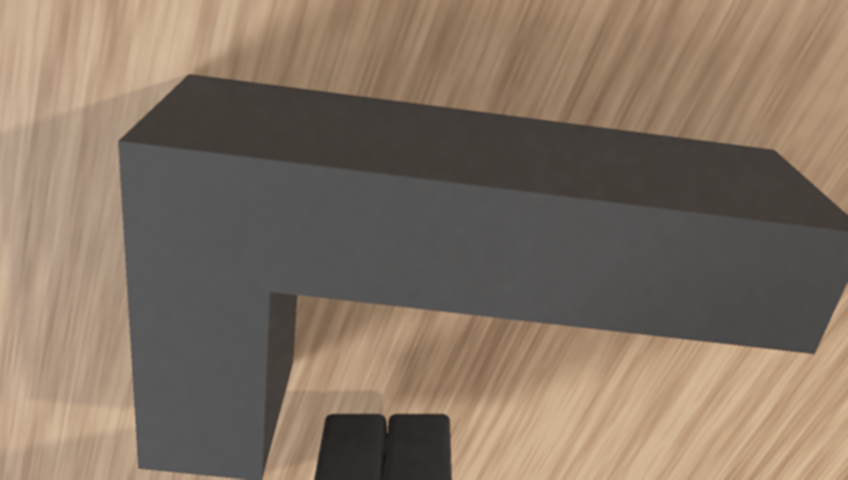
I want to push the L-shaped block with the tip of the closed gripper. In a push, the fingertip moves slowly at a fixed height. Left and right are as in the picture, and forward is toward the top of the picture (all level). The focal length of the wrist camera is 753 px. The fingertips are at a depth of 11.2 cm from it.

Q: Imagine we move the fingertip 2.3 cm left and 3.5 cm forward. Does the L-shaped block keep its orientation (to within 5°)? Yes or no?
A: No

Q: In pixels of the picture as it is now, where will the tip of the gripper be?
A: [200, 229]
